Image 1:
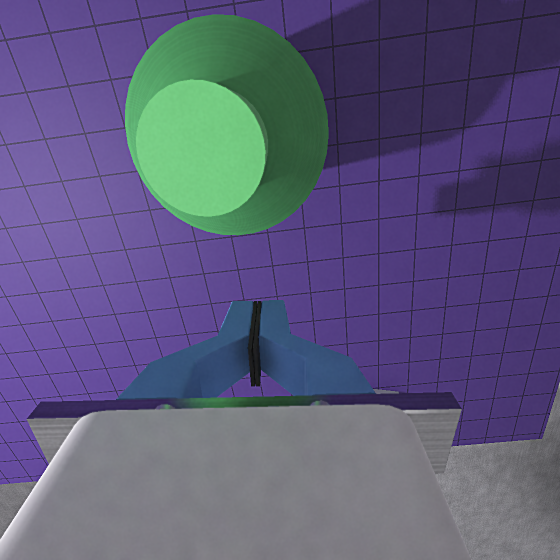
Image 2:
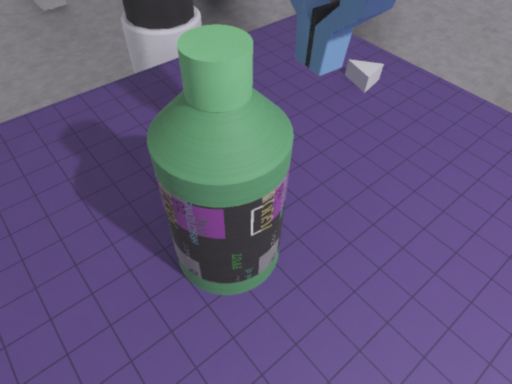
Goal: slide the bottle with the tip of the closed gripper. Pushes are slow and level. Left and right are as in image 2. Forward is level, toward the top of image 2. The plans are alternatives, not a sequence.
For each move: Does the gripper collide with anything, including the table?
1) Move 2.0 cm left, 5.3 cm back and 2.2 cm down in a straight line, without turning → Yes
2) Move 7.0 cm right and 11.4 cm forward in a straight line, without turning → No
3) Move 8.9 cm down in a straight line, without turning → Yes
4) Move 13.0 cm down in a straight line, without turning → Yes
